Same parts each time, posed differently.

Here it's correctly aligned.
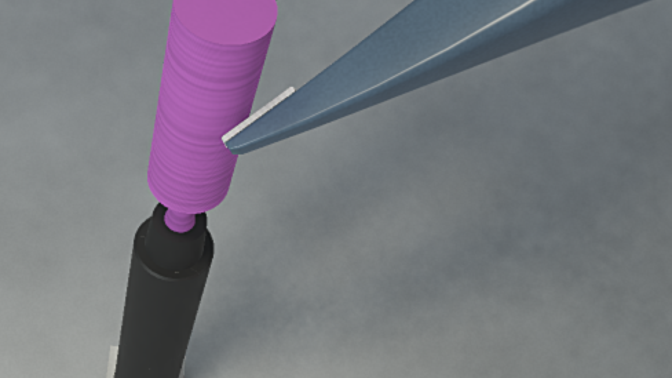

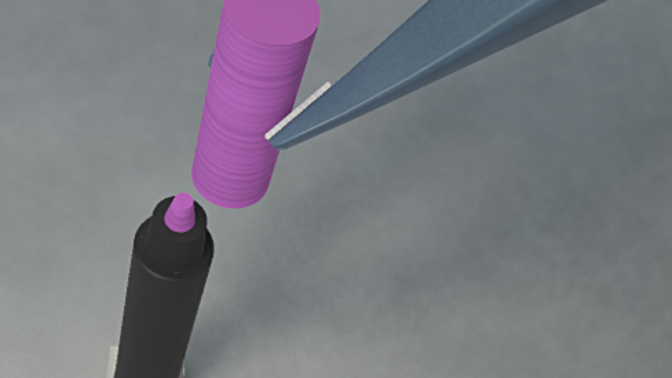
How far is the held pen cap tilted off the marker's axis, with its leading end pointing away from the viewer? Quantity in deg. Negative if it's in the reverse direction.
-1
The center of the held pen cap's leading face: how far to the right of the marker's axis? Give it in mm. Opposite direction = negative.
10
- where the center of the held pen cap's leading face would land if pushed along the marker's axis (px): [230, 177]

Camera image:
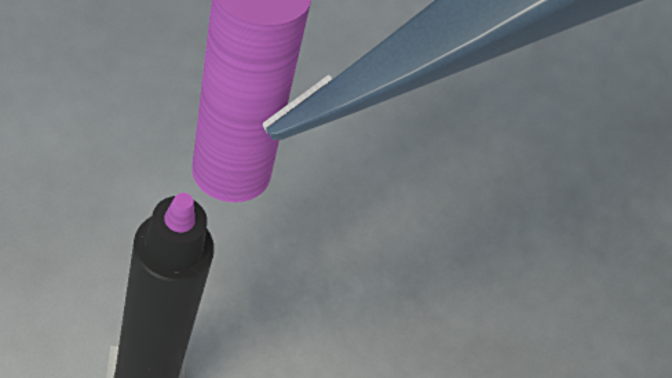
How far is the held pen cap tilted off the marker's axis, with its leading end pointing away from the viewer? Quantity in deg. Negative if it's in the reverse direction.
-3
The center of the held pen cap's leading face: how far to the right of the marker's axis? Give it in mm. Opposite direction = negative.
10
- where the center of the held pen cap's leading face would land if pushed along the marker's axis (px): [229, 178]

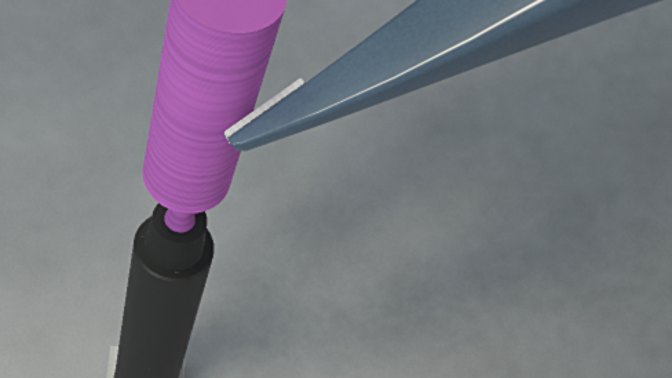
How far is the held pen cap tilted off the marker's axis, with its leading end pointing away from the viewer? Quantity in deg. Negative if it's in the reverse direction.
1
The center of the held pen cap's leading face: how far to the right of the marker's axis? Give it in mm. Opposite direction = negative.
-1
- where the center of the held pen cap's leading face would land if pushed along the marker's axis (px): [175, 227]

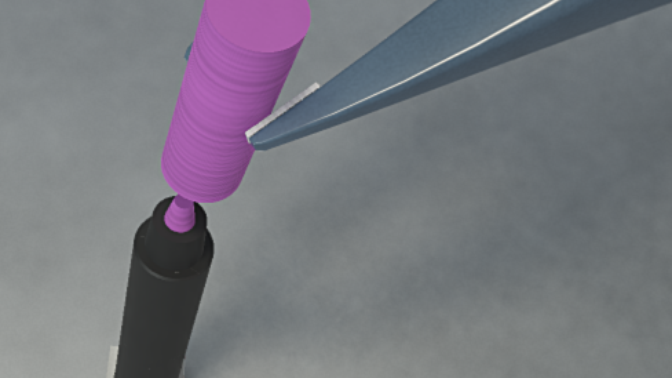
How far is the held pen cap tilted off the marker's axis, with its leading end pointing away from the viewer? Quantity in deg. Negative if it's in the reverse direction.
4
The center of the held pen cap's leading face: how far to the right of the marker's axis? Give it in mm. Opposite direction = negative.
3
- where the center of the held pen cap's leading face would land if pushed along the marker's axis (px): [195, 195]

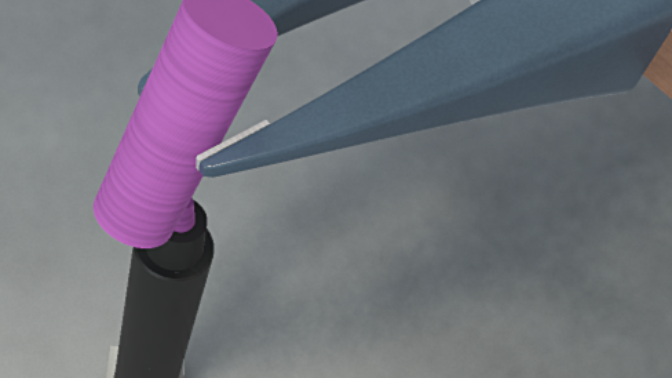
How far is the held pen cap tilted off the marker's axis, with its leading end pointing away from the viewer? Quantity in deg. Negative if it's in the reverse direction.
-15
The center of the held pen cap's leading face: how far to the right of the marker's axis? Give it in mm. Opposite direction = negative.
-11
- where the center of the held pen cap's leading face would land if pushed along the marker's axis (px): [131, 232]
